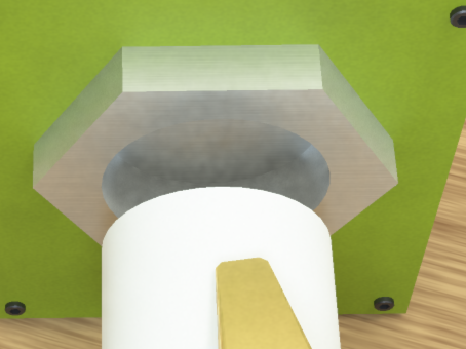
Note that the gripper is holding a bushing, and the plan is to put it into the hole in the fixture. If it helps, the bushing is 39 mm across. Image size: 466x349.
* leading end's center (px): (215, 249)
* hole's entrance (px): (215, 185)
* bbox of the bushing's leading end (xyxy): [102, 187, 330, 305]
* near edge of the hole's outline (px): (212, 119)
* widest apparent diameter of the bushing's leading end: 228 px
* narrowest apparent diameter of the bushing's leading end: 118 px
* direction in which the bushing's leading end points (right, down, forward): [-0.01, -0.85, 0.53]
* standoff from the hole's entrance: 13.1 mm
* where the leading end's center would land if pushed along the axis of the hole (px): (212, 185)
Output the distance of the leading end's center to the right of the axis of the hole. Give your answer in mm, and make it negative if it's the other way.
-0.5
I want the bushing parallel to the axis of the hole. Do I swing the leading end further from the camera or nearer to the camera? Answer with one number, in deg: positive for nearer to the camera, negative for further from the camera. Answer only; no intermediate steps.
0
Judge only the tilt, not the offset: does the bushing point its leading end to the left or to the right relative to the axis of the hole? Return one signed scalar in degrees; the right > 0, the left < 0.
0
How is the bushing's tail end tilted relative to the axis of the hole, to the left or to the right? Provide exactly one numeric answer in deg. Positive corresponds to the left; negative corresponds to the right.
0
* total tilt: 0°
